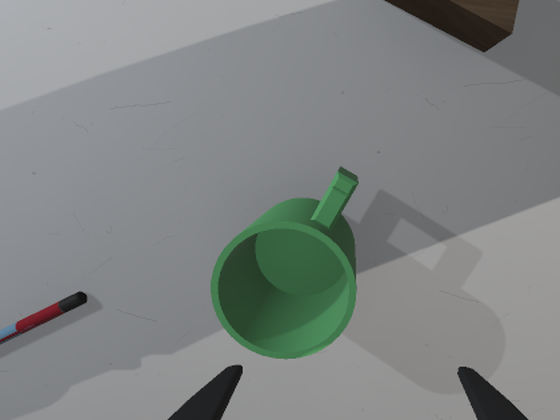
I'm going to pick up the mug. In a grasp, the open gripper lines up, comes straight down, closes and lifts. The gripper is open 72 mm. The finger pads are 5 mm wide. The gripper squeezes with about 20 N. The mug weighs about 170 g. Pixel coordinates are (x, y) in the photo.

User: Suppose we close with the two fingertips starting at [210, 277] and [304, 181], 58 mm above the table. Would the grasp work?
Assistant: No.
